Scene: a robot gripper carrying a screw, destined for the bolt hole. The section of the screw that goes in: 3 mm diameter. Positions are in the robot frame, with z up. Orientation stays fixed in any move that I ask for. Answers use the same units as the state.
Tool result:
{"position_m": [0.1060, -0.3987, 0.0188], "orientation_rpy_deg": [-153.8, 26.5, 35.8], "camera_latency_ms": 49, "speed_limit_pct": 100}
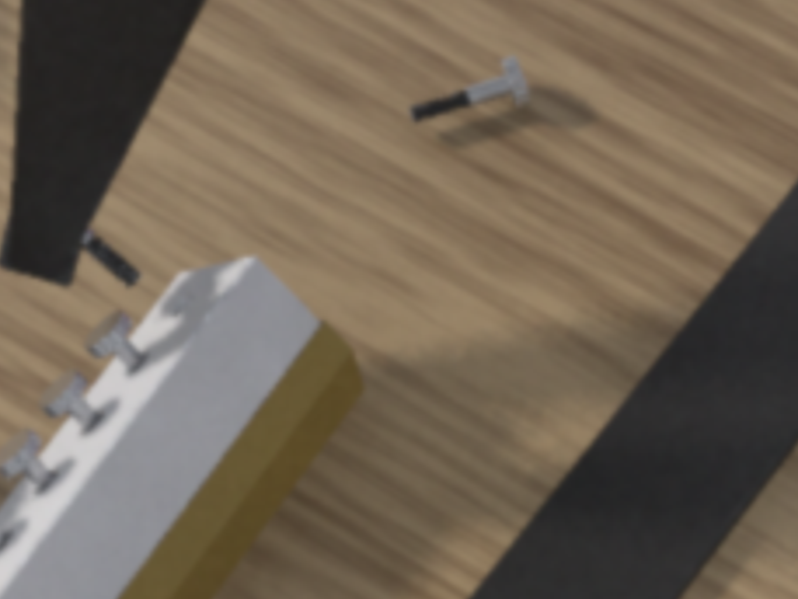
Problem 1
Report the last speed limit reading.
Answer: 100%

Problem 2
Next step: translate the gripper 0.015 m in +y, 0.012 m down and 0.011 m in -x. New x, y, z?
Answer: [0.0950, -0.3837, 0.0068]
